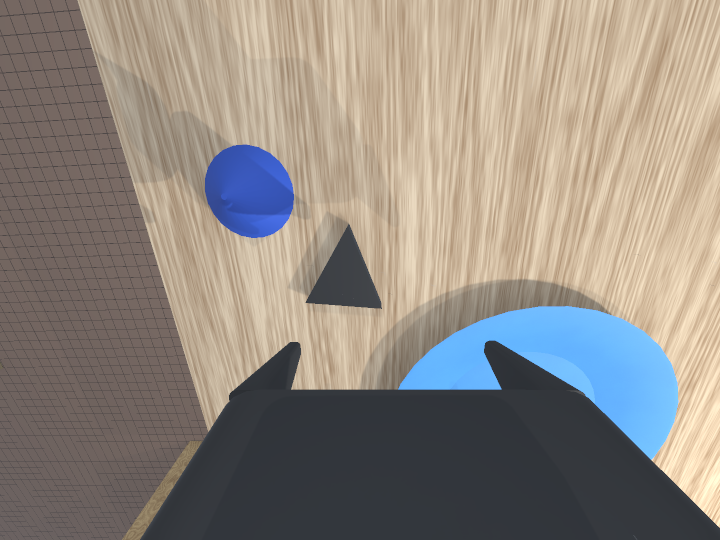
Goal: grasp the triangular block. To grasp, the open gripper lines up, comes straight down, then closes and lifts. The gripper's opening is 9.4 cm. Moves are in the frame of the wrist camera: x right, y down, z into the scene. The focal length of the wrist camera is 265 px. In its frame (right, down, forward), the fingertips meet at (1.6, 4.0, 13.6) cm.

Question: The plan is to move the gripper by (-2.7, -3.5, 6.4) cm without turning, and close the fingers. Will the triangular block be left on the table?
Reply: Yes.

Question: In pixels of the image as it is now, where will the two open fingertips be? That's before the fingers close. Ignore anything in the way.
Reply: (284, 277) and (408, 275)
